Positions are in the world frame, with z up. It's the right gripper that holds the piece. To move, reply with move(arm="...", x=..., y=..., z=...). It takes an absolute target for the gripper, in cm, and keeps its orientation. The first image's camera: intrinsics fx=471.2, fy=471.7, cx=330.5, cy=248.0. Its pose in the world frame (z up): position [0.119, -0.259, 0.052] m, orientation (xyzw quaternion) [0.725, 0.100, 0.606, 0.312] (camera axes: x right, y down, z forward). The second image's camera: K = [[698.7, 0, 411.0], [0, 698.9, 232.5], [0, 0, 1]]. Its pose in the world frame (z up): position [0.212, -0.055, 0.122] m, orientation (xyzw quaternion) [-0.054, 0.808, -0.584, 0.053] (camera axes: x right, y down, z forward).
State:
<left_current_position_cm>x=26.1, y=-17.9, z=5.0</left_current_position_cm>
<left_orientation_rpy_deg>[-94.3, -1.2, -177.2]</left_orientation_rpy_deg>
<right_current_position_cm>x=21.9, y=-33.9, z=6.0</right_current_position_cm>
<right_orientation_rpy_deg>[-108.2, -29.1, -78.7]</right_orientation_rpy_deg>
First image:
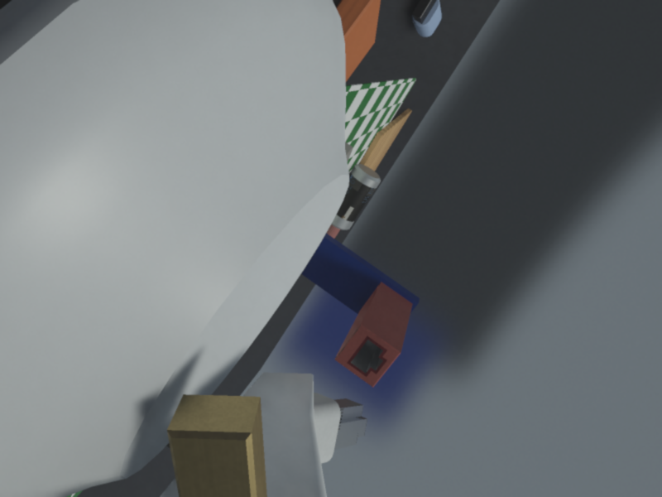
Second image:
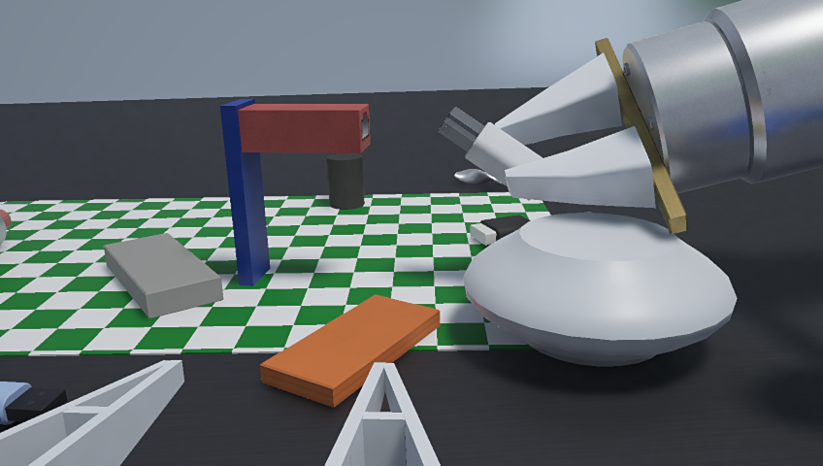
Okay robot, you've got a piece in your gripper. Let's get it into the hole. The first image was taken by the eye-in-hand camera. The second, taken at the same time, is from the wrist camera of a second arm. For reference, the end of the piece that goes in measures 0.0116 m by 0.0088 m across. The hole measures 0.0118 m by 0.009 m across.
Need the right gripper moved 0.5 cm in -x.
move(arm="right", x=21.4, y=-33.9, z=6.0)
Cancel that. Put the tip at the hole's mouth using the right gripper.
move(arm="right", x=25.3, y=-33.6, z=5.7)
